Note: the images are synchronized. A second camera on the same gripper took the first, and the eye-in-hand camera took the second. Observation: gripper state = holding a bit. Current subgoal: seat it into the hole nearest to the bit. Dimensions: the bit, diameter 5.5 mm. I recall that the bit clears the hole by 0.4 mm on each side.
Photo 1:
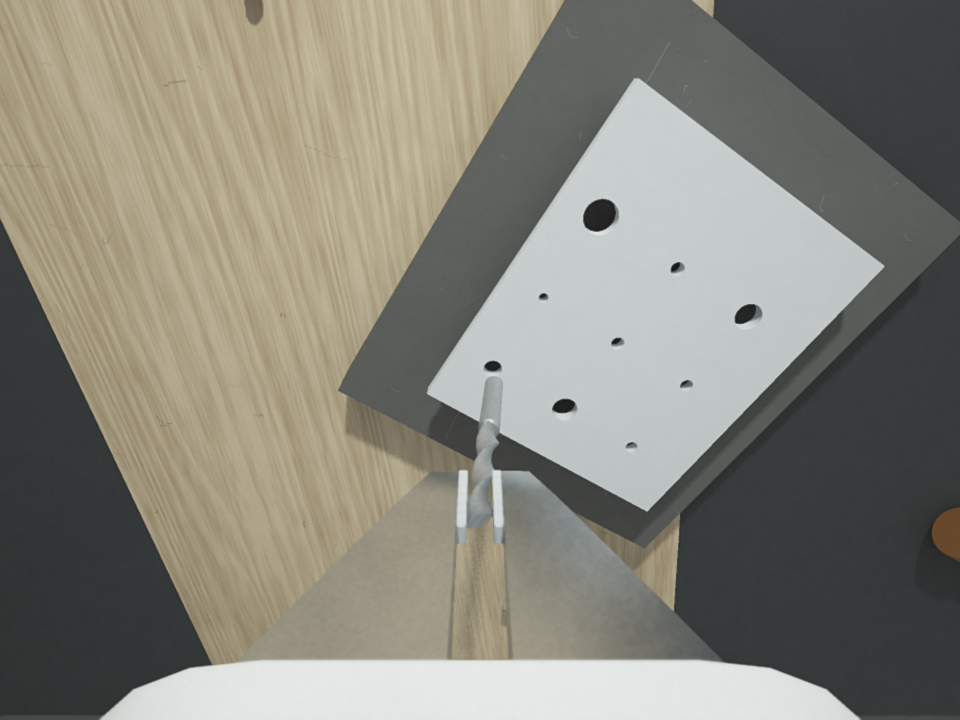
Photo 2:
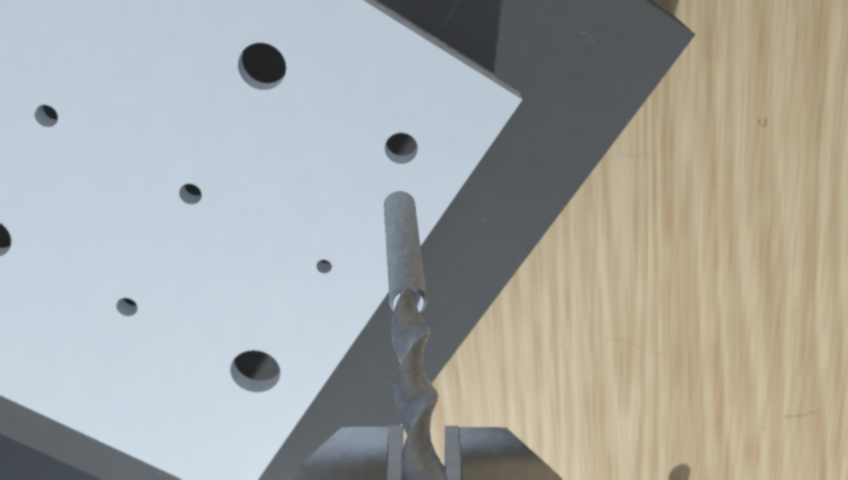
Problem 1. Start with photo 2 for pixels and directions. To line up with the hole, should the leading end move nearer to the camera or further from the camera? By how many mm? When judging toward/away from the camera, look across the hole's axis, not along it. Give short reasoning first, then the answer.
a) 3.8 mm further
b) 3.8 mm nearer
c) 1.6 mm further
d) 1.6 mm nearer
Photo 2: leading end at (399, 203), hole at (401, 148)
Photo 1: leading end at (494, 383), hole at (492, 368)
Let g be the gap along the axis, d the offset away from photo 2's camera, and s the offset to the right in photo 2
s ≈ 0.3 mm
In photo 2 it looks 9.4 mm out along the axis: 0.34 g + 0.94 d = 9.4
In photo 1 it looks 4.4 mm out along the axis: 0.45 g - 0.89 d - 0.11 s = 4.4
Solving: g = 17.3 mm, d = 3.8 mm
Answer: b
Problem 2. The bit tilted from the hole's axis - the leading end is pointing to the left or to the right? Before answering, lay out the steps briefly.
Leading end at (399, 203)
50 mm back along its center line: (416, 394)
If it were straight, that would be at (389, 365)
The difference has a component of 29.1 px to the right
At about 8.04 px/mm, that's 29.1 / 8.04 = 3.6 mm
Its back end leans asin(3.6 / 50) = 4° that way, so its leading end points to the left
Answer: left
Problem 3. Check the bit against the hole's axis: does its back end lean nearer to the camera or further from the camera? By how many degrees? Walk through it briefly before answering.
If it were straight, the bit would be seen about 24° from end-on
It's seen about 29° from end-on
Its back end leans 29 - 24 = 5° further from the camera, so its leading end points nearer to the camera
Answer: 5° further
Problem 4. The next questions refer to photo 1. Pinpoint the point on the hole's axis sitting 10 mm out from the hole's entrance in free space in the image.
(493, 383)
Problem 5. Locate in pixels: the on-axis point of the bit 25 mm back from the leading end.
(489, 421)
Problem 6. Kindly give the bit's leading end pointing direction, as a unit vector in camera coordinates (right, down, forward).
[0.07, -0.35, 0.93]
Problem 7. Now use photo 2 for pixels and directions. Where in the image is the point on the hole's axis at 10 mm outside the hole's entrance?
(399, 167)
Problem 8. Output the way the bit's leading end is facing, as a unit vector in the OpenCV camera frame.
[-0.07, -0.51, 0.86]
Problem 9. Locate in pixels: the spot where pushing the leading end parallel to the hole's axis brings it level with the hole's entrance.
(401, 167)
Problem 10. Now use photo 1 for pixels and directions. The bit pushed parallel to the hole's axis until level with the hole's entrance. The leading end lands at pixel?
(492, 358)
